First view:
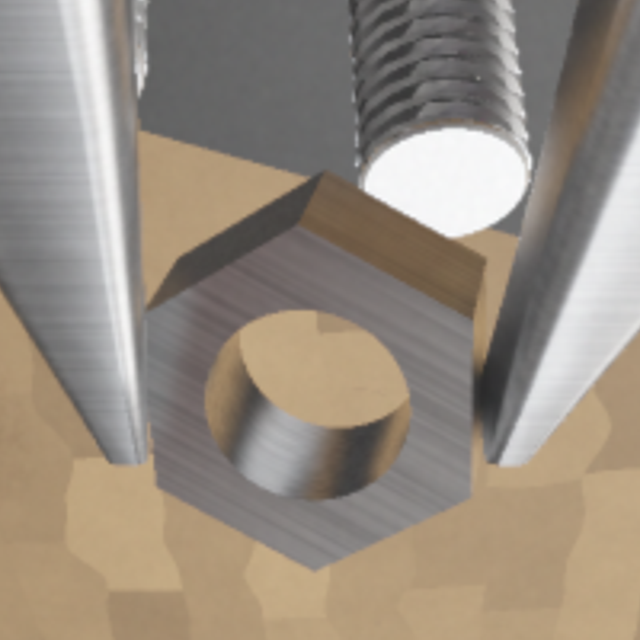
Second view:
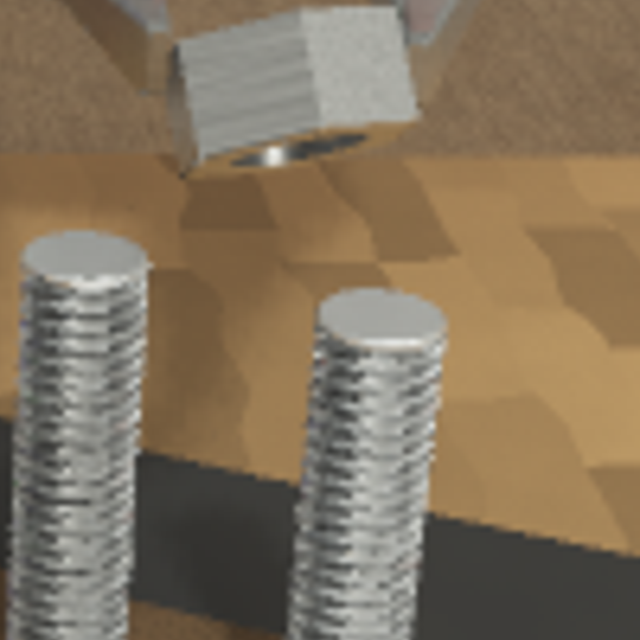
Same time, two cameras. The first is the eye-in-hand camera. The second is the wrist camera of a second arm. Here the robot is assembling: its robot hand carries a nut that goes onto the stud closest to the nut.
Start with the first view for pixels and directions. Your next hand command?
Swing the nut's back end 9° right and 32° farther from the camera, pivoting on its leading end. Shift the nut 10.5 mm right and 4.2 mm farther from the camera. Then slide it straight on.
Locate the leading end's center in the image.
(333, 340)
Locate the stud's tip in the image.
(444, 186)
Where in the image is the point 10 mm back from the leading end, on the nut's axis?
(314, 389)
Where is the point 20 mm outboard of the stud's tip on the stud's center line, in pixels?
(460, 367)
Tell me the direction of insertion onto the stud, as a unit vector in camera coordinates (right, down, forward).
[0.00, -0.89, 0.46]
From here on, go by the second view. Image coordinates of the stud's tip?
(381, 314)
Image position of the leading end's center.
(298, 151)
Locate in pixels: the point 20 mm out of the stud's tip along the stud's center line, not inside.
(397, 156)
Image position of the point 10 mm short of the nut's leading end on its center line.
(281, 67)
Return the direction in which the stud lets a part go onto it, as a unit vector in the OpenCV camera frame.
[-0.05, 0.94, 0.34]
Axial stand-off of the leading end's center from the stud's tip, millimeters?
19.1 mm
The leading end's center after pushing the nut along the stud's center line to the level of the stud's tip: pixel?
(286, 302)
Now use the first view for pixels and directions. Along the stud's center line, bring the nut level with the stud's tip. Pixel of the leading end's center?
(325, 166)
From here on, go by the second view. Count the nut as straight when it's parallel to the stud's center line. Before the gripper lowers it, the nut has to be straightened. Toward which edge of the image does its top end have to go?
Right
